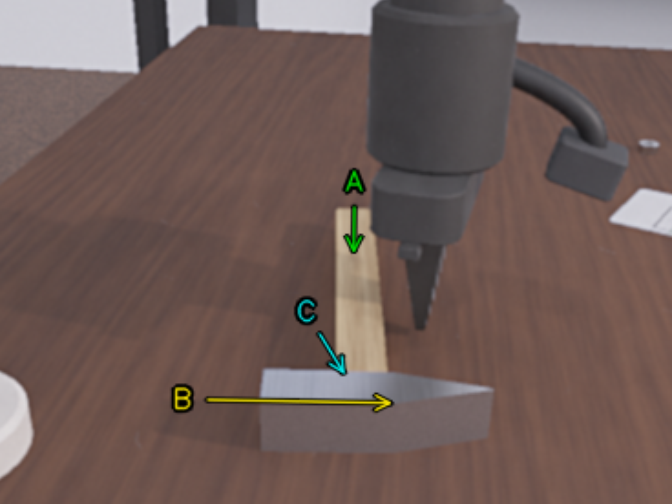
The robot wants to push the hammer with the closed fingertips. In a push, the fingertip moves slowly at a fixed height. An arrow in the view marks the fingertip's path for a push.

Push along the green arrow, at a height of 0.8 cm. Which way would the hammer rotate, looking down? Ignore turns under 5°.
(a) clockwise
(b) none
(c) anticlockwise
b
